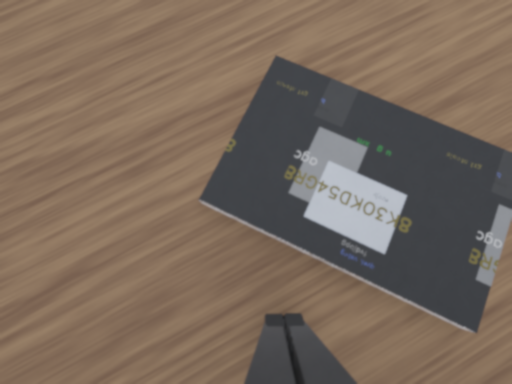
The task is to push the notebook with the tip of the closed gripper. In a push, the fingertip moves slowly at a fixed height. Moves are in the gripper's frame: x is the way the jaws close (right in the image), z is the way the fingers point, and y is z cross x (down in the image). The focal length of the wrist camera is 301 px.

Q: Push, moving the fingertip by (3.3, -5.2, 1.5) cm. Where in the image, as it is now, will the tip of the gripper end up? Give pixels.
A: (346, 207)

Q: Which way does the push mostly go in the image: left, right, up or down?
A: up

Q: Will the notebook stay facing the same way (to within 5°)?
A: Yes

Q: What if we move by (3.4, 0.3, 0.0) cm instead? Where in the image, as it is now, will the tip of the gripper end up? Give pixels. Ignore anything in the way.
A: (358, 329)

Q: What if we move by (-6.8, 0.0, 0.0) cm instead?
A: (135, 326)

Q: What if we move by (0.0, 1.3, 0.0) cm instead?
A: (283, 352)
